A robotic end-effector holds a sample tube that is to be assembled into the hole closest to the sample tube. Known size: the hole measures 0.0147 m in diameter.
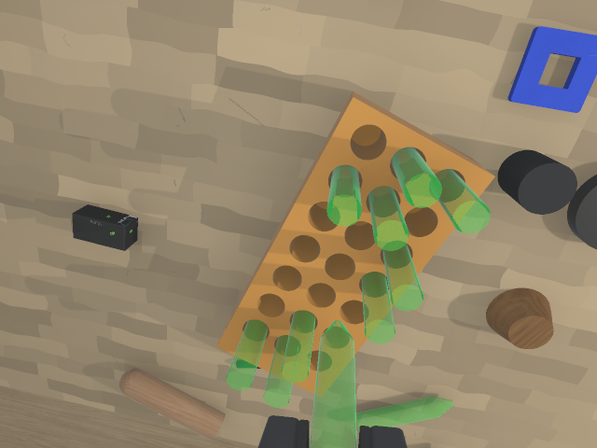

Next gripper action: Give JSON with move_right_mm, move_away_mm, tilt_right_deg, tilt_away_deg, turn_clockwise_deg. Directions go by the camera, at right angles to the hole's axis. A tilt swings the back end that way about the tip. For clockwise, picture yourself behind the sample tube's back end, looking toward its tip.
{"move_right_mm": 0.0, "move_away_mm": -0.1, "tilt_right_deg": 0, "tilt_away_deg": 0, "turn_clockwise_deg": 0}

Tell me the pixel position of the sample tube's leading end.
(337, 322)

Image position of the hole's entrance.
(339, 267)

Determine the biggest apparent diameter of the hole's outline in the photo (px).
31 px

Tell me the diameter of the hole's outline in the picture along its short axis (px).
27 px

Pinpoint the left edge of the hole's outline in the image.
(324, 266)

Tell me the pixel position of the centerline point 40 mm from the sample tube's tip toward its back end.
(334, 414)

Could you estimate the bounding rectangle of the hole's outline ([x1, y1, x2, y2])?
[324, 253, 355, 280]

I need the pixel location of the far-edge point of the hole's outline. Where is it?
(339, 280)

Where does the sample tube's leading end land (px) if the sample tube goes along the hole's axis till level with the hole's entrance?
(339, 267)

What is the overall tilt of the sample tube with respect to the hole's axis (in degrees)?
0°
